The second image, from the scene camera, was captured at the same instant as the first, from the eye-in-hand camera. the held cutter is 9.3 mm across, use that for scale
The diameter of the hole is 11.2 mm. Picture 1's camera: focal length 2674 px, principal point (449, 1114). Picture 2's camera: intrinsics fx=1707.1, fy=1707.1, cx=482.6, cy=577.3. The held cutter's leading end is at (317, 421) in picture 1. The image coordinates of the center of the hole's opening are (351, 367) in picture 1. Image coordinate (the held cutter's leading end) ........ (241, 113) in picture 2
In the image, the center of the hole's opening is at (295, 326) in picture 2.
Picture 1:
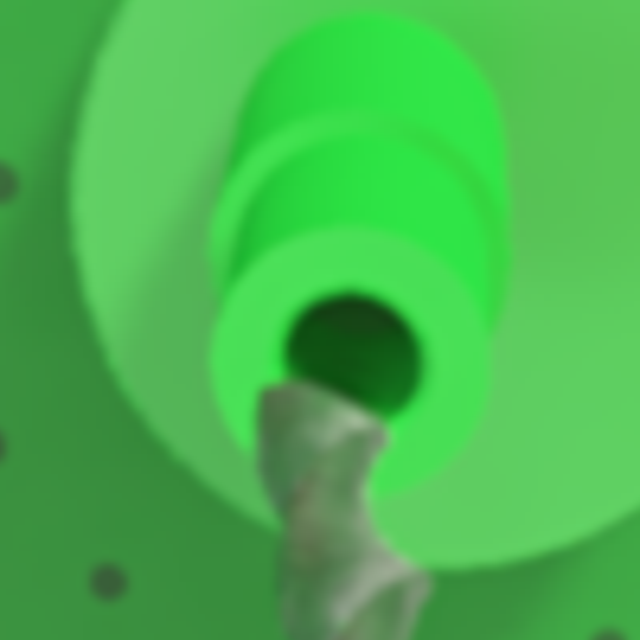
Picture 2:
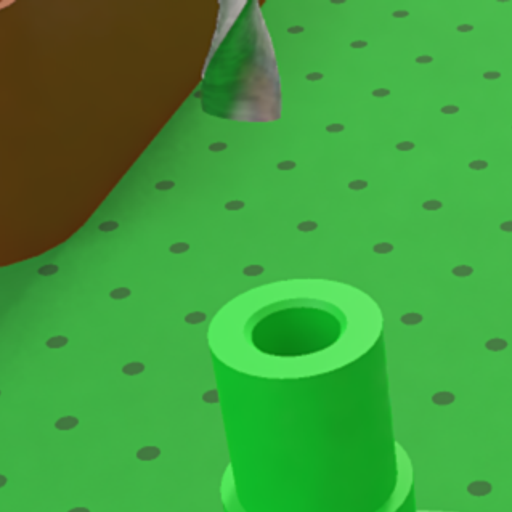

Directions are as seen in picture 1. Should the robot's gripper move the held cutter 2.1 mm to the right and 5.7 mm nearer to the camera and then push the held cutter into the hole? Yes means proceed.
No. That move goes the wrong way. Swing the held cutter's back end 7° to the left, pivoting on its leading end. Move the held cutter 2.1 mm to the right and 5.7 mm further from the camera. Then push it straight in.
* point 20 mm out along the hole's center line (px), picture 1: (343, 467)
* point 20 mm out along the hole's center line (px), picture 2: (274, 182)
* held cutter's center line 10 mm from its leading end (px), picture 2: (239, 28)
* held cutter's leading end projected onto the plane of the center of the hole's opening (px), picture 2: (270, 305)
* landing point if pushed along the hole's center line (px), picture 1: (331, 292)

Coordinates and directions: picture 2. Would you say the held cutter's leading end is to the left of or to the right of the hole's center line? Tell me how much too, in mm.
left, 2.7 mm
